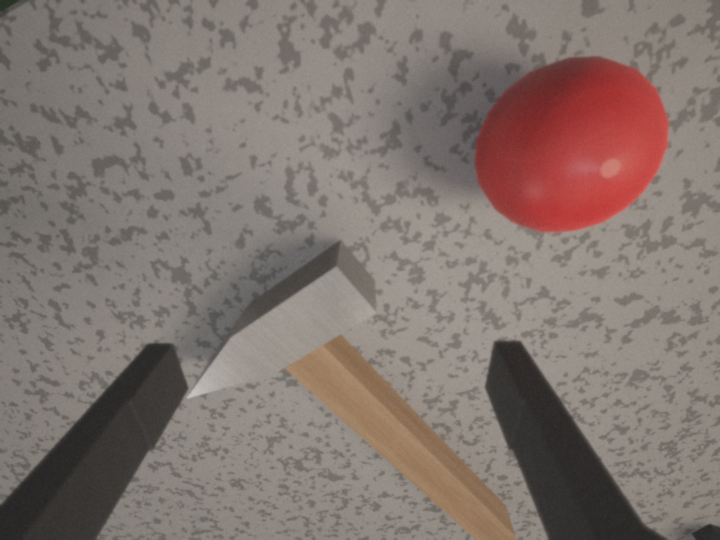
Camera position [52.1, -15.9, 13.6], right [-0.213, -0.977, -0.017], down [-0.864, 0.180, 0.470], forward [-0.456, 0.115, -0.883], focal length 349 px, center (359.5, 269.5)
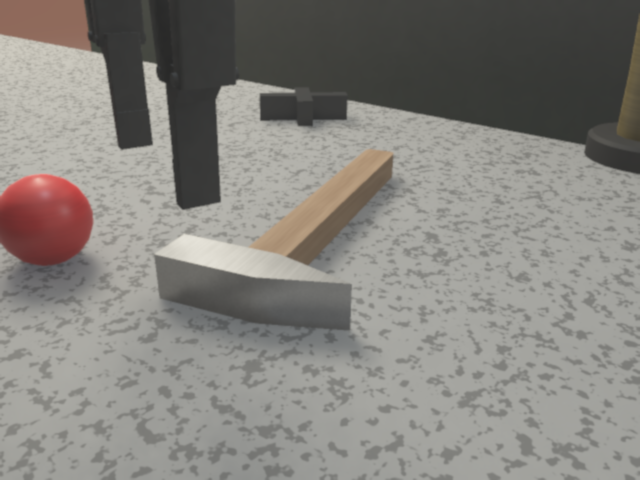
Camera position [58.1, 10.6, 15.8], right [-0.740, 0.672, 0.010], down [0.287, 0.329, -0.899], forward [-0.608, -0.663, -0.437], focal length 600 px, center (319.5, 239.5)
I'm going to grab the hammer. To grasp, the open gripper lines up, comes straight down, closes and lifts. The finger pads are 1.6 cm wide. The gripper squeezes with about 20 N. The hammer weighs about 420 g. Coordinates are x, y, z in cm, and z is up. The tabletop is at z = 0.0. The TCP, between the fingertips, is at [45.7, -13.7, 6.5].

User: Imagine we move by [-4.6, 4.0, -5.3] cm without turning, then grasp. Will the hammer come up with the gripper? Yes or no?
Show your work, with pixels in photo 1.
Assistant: Open fingertips: [200, 370] and [373, 369]
Their height above the table: 1.1 cm
Way in: a finger hits the hammer at [189, 394].
Answer: No
